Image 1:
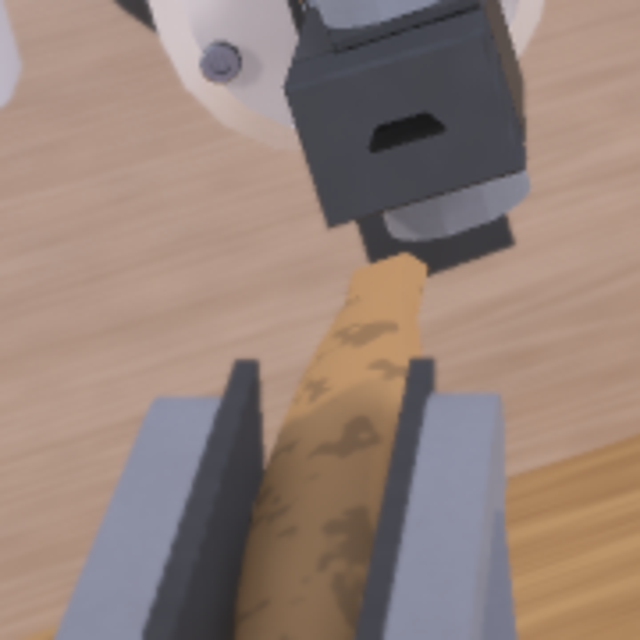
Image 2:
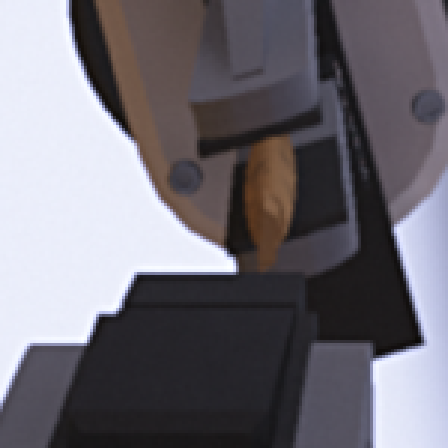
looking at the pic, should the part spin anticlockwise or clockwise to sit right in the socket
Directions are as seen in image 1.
clockwise
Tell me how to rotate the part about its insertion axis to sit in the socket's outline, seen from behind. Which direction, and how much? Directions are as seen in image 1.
Clockwise, 4 degrees
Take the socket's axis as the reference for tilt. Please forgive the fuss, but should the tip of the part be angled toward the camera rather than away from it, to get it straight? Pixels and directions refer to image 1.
No
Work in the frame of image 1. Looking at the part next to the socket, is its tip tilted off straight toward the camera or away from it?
Its tip is tilted off toward the camera.
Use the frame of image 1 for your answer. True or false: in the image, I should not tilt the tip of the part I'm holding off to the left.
False
